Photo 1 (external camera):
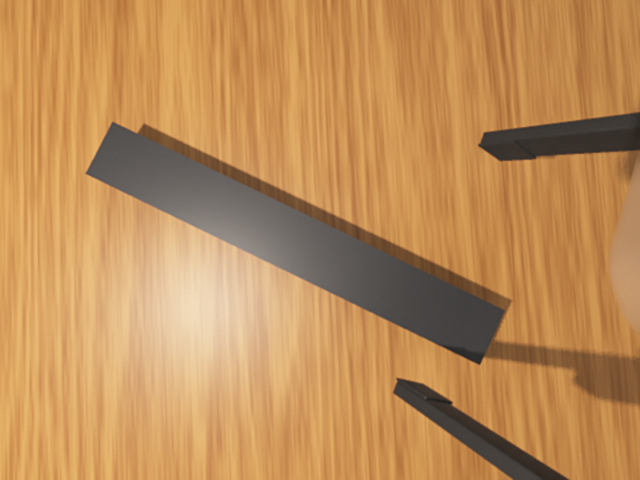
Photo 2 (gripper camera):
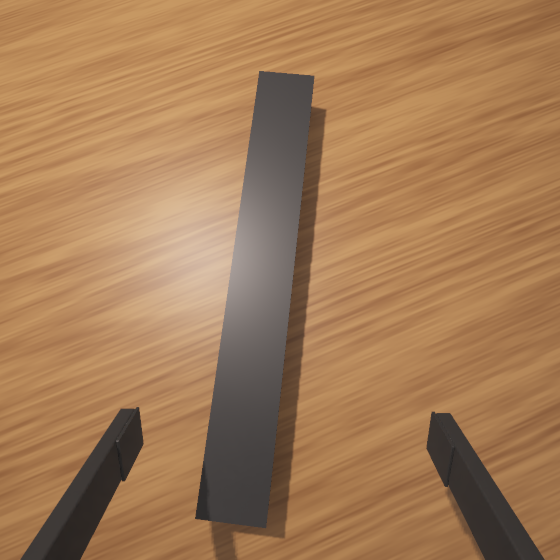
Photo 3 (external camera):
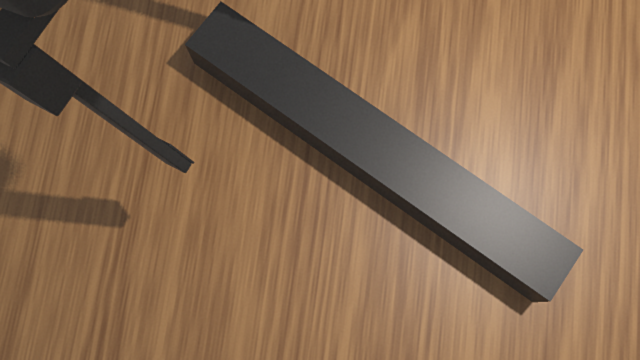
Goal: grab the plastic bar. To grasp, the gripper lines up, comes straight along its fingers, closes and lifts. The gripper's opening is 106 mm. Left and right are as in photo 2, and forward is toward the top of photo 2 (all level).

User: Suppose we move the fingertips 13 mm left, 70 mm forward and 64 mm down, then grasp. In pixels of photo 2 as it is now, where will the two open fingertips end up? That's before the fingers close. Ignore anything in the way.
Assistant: [170, 278] and [355, 280]

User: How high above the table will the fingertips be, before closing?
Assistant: 13 mm

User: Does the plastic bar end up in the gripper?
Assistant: Yes

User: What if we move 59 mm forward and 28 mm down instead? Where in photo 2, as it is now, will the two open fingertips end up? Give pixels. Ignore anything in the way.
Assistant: [172, 284] and [396, 286]

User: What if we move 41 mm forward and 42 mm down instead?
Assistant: [178, 325] and [390, 327]

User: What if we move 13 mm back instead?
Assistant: [139, 463] and [431, 468]

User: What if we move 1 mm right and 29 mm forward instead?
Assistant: [150, 347] and [425, 350]

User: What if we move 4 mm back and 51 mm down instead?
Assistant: [178, 418] and [391, 421]

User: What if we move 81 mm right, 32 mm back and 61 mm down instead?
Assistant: [340, 473] and [551, 477]
